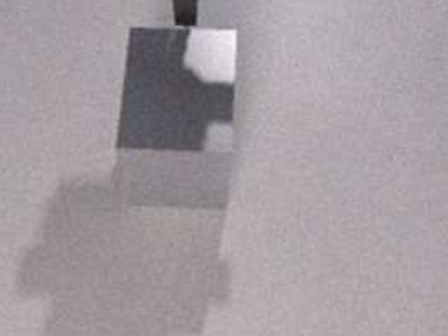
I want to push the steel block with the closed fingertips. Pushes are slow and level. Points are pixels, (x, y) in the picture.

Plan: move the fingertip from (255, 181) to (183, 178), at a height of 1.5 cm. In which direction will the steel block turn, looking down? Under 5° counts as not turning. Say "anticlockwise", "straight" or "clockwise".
clockwise

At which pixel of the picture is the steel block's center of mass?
(180, 121)

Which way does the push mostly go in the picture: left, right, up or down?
left
